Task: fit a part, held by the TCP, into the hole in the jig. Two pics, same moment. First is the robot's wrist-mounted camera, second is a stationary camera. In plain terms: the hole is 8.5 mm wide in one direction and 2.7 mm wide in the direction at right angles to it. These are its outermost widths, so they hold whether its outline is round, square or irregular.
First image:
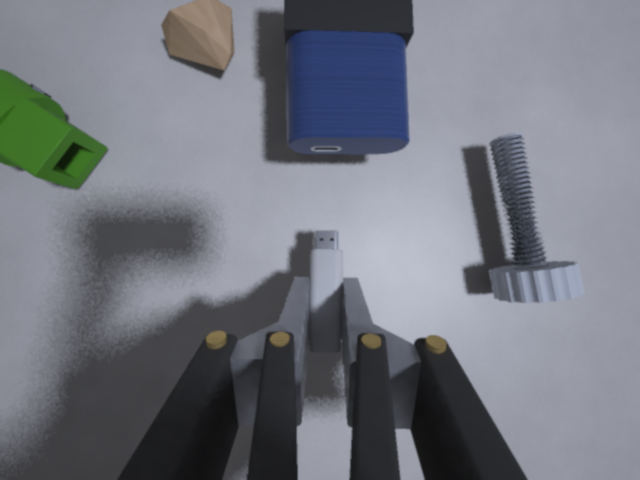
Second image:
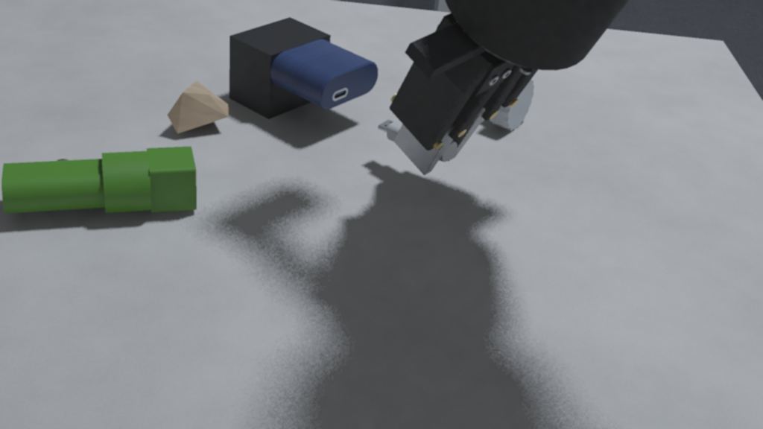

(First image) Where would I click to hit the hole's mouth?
[326, 148]
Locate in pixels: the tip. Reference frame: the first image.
[326, 230]
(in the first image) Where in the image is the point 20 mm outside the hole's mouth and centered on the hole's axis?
[327, 205]
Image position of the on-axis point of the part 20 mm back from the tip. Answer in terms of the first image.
[326, 287]
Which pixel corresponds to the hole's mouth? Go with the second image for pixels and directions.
[340, 94]
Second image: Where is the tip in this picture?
[383, 124]
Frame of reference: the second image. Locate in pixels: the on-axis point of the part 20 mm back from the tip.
[415, 137]
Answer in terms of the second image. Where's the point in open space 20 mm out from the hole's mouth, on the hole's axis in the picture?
[371, 109]
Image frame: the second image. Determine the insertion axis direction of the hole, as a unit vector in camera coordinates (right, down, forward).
[-0.75, -0.42, 0.51]
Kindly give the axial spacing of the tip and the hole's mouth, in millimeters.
28.4 mm
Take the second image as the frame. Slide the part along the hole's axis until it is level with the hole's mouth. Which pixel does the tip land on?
[339, 102]
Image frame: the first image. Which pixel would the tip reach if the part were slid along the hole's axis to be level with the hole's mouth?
[325, 153]
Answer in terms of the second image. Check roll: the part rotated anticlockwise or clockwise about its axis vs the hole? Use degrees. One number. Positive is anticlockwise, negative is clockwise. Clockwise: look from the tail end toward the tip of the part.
7
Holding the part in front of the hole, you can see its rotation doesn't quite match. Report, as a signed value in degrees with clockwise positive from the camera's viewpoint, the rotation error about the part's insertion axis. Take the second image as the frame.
-7 degrees
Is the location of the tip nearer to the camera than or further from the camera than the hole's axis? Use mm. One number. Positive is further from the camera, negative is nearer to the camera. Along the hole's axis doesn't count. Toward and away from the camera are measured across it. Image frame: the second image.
2.6
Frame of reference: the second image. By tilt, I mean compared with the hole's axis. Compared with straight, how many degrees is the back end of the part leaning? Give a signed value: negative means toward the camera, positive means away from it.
-5°
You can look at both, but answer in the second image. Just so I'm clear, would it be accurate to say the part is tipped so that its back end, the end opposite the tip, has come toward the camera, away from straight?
Yes
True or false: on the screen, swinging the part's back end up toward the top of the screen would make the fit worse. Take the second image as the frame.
True
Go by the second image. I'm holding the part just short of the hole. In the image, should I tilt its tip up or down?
Up
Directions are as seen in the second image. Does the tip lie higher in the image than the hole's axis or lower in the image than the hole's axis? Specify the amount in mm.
lower, 3.7 mm
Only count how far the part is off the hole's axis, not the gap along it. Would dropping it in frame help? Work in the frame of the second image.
No
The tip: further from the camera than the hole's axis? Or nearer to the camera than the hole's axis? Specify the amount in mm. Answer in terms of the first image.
further, 4.5 mm
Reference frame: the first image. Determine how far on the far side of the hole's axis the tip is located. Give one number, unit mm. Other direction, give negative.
4.5
